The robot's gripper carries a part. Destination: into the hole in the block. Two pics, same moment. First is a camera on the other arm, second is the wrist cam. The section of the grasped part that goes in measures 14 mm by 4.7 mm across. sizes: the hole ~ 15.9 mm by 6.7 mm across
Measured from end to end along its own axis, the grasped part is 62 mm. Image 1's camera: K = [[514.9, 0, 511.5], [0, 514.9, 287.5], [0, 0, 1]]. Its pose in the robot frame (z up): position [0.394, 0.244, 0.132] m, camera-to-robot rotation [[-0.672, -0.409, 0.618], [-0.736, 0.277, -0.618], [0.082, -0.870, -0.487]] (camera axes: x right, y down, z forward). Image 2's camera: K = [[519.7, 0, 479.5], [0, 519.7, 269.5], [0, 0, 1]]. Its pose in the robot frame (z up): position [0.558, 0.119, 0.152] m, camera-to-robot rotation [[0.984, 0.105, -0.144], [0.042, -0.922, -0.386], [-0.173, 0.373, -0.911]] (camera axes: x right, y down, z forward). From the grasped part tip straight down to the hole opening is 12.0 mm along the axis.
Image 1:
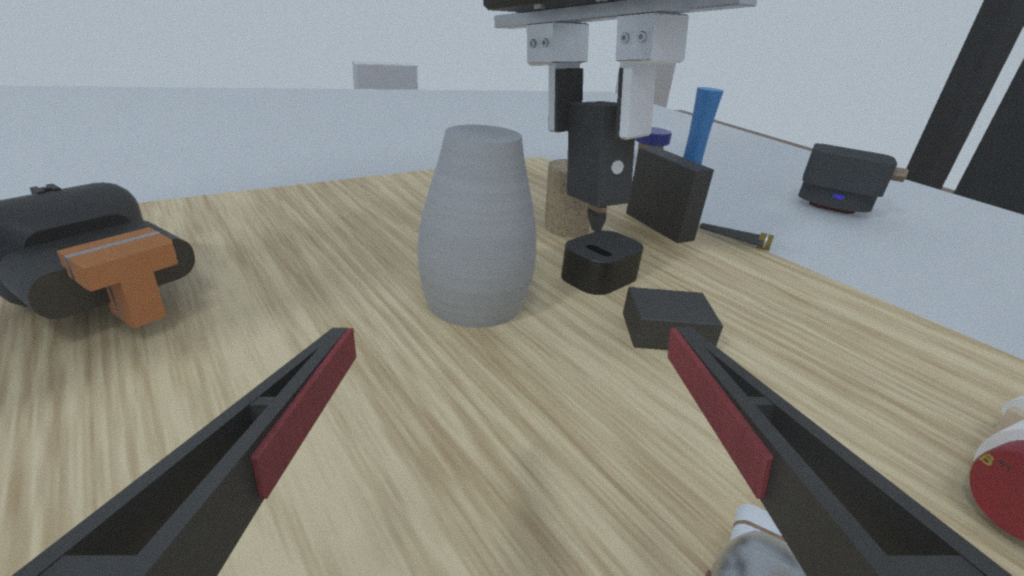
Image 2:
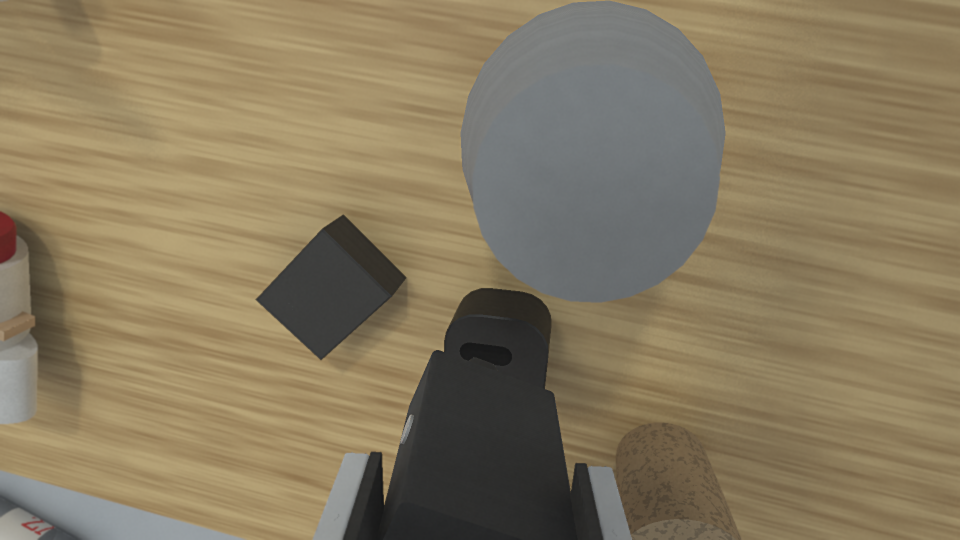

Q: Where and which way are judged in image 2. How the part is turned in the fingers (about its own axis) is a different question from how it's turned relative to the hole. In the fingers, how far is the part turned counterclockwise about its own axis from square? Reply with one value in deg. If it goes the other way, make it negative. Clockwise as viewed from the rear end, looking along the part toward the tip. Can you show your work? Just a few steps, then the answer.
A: Across its tip, its midline runs from (471, 359) to (493, 367)
Square in the fingers, that would run from (470, 363) to (494, 364)
So it's rolled about 20° clockwise
So: -20
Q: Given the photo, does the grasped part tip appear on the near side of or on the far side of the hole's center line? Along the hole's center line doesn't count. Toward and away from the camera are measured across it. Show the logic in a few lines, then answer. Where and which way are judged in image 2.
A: Image 2: tip at (482, 363), hole at (485, 354)
Image 1: tip at (595, 230), hole at (598, 250)
Let g be the gap along the axis, d the offset away from image 2's camera, and s the offset to the right in image 2
s ≈ 0.0 mm
In image 2 it looks 2.7 mm out along the axis: 0.54 g + 0.84 d = 2.7
In image 1 it looks 9.8 mm out along the axis: 0.92 g + 0.27 d + 0.3 s = 9.8
Solving: g = 12.0 mm, d = -4.5 mm
So: Near side
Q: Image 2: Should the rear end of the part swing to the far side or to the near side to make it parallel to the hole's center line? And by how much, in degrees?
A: 2° to the far side
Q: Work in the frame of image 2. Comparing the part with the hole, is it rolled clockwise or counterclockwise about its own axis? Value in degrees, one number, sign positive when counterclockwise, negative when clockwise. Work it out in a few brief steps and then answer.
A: Across its tip, its midline runs from (471, 359) to (493, 367)
Matched to the hole, that would run from (470, 363) to (494, 364)
So it's rolled about 20° clockwise
So: -20
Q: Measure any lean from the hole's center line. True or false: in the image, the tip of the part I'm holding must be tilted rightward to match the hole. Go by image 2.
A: True
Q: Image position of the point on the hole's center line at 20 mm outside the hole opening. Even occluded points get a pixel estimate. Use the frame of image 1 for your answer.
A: (605, 215)
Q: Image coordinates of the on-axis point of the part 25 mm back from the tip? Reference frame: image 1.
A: (598, 182)
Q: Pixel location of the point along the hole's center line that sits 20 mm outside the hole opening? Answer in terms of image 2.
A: (473, 393)
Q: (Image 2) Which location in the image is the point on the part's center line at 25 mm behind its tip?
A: (479, 423)
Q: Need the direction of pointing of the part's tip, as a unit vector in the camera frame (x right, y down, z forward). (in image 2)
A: [0.03, -0.38, 0.92]
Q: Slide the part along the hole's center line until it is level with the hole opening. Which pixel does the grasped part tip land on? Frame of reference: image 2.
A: (489, 341)
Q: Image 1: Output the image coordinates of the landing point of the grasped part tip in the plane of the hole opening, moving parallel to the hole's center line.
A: (592, 251)
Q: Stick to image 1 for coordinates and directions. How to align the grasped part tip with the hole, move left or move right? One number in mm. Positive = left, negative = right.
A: -3.3
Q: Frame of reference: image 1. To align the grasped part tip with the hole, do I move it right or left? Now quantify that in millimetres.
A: 3.3 mm right
